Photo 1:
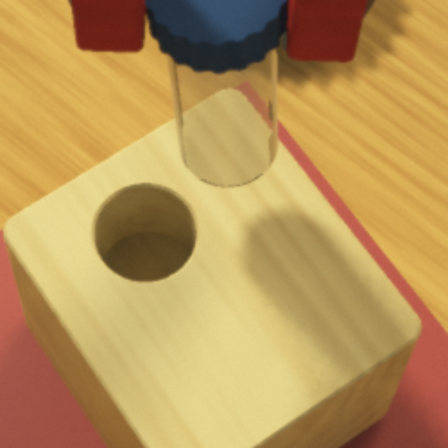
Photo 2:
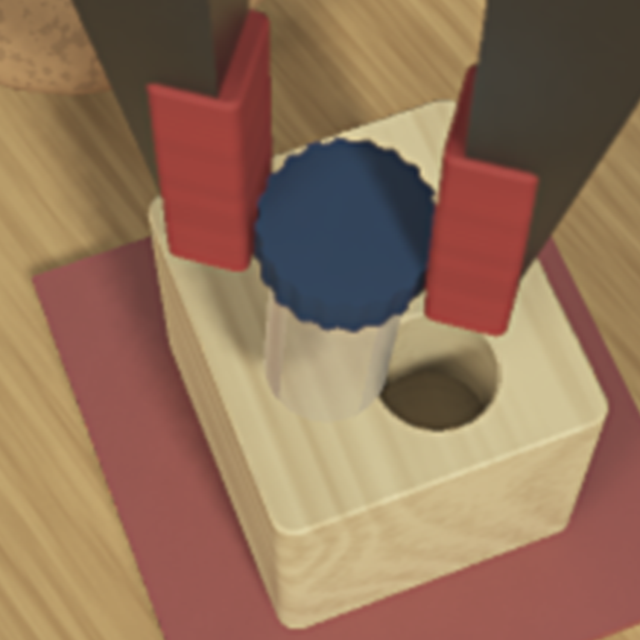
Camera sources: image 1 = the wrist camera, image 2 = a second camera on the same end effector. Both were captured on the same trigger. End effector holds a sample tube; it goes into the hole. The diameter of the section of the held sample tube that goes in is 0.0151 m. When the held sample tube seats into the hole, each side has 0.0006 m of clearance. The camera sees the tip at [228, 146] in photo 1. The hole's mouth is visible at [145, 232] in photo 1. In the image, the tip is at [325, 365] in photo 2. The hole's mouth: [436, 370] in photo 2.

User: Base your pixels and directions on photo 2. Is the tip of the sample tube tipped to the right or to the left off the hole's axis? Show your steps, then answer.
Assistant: Tip at [325, 365]
30 mm back along its center line: [340, 271]
If it were straight, that would be at [326, 253]
The difference has a component of 16.1 px to the right
At about 9.31 px/mm, that's 16.1 / 9.31 = 1.7 mm
Its rear end leans asin(1.7 / 30) = 3° that way, so its tip points to the left
So: left
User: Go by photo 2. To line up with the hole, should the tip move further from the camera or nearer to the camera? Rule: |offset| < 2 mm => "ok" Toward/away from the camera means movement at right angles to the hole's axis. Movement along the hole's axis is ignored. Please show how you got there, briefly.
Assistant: Photo 2: tip at [325, 365], hole at [436, 370]
Photo 1: tip at [228, 146], hole at [145, 232]
Let g be the gap along the axis, d the offset away from photo 2's camera, and s the offset to the right in photo 2
s ≈ -13.9 mm
In photo 2 it looks -1.3 mm out along the axis: 0.41 g + 0.91 d + 0.06 s = -1.3
In photo 1 it looks 12.4 mm out along the axis: 0.38 g - 0.92 d - 0.08 s = 12.4
Solving: g = 13.6 mm, d = -6.6 mm
So: further
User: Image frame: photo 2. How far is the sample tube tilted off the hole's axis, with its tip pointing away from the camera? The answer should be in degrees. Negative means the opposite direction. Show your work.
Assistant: If it were straight, the sample tube would be seen about 24° from end-on
It's seen about 20° from end-on
Its rear end leans 24 - 20 = 4° nearer to the camera, so its tip points further from the camera
So: 4
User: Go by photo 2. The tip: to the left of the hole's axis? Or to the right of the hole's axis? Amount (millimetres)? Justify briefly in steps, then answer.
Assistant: Tip at [325, 365], hole at [436, 370]
Gap along the axis ≈ 13.8 mm
Pushed straight in, it lands at [324, 409]
Its miss has a component of 108.1 px to the left
Scale that way ≈ 7.79 px/mm
Offset = 108.1 / 7.79 = 13.9 mm
So: left, 13.9 mm
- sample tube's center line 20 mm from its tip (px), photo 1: [223, 77]
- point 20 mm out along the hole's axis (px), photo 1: [142, 180]
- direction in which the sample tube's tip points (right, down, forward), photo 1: [0.08, 0.51, 0.86]
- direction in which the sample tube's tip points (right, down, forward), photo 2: [-0.03, 0.34, 0.94]
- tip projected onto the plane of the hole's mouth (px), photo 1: [226, 183]
